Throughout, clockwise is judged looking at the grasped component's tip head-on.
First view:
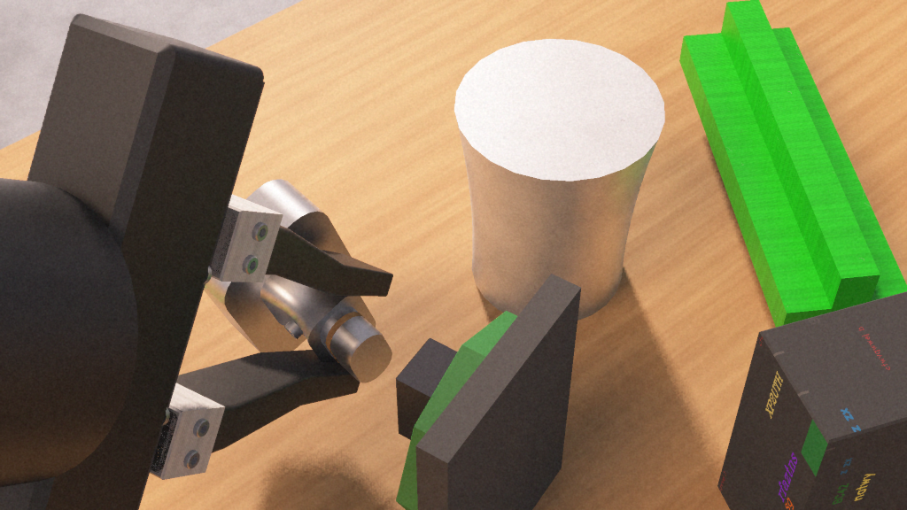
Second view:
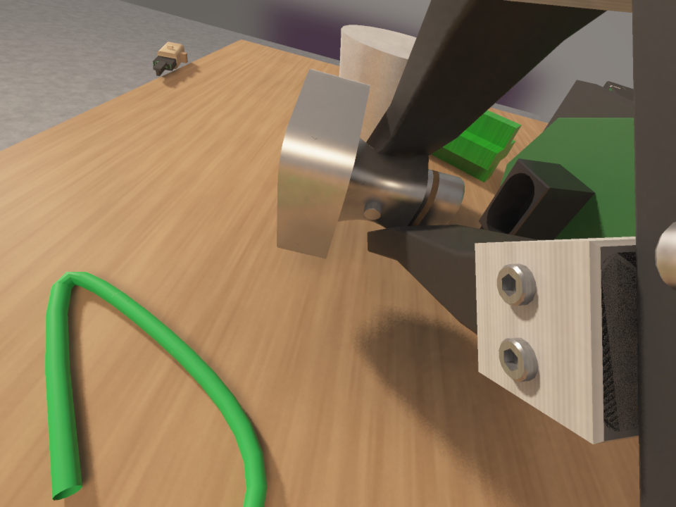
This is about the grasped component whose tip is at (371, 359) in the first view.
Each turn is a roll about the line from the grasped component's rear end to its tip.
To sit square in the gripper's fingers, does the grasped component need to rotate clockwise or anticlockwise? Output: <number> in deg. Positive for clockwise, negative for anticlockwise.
-31
